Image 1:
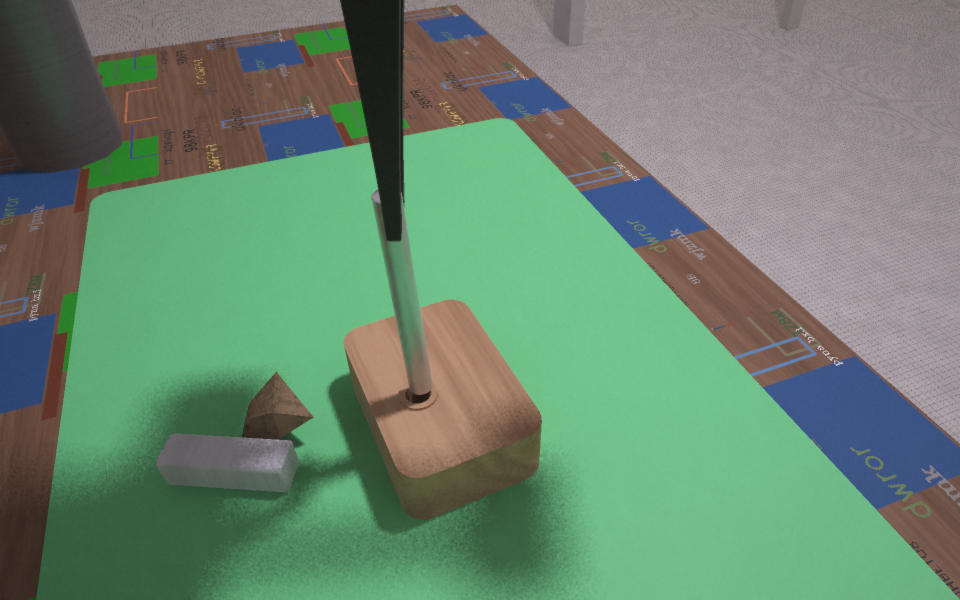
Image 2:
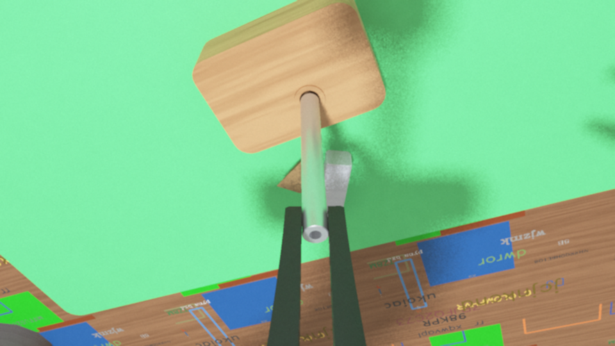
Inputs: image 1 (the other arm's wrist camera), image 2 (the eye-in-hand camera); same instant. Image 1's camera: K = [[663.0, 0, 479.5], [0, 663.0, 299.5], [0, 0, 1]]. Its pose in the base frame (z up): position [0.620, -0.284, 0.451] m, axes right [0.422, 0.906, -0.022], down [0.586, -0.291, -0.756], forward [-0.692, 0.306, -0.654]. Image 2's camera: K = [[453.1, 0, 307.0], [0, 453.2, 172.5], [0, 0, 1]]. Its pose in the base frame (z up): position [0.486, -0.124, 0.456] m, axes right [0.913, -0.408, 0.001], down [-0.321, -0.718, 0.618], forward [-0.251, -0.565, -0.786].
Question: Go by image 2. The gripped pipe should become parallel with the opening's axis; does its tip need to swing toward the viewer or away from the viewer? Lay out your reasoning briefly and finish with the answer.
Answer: Tip at (309, 101)
50 mm back along its center line: (312, 160)
If it were straight, that would be at (310, 157)
The difference has a component of 3.4 px away from the viewer
At about 1.82 px/mm, that's 3.4 / 1.82 = 1.9 mm
Its rear end leans asin(1.9 / 50) = 2° that way, so its tip points toward the viewer
Answer: away
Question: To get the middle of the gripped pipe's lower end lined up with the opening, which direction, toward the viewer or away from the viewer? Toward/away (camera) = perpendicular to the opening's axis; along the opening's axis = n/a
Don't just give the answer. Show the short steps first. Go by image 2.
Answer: Image 2: tip at (309, 101), opening at (309, 99)
Image 1: tip at (421, 385), opening at (417, 393)
Let g be the gap along the axis, d the offset away from image 2's camera, and s the offset to the right in image 2
s ≈ 0.0 mm
In image 2 it looks 0.8 mm out along the axis: 0.48 g + 0.87 d = 0.8
In image 1 it looks 2.9 mm out along the axis: 0.66 g + 0.1 d - 0.74 s = 2.9
Solving: g = 4.6 mm, d = -1.6 mm
Answer: away
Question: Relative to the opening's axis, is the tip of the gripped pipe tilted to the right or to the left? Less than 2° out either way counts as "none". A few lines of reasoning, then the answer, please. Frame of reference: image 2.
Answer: Tip at (309, 101)
50 mm back along its center line: (312, 160)
If it were straight, that would be at (310, 157)
The difference has a component of 2.0 px to the right
At about 2.26 px/mm, that's 2.0 / 2.26 = 0.9 mm
Its rear end leans asin(0.9 / 50) = 1° that way, so its tip points to the left
Answer: none
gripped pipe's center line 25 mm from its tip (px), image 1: (413, 343)
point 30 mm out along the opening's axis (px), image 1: (411, 342)
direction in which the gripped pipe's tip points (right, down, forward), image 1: [0.06, 0.74, 0.67]
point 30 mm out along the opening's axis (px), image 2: (310, 130)
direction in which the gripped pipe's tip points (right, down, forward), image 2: [-0.02, -0.65, 0.76]
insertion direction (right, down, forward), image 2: [0.00, -0.62, 0.79]
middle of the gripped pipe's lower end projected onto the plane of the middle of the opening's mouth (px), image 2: (309, 97)
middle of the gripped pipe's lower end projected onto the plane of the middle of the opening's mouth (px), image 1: (421, 393)
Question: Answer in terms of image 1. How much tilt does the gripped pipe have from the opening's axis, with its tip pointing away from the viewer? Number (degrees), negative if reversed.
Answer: 1
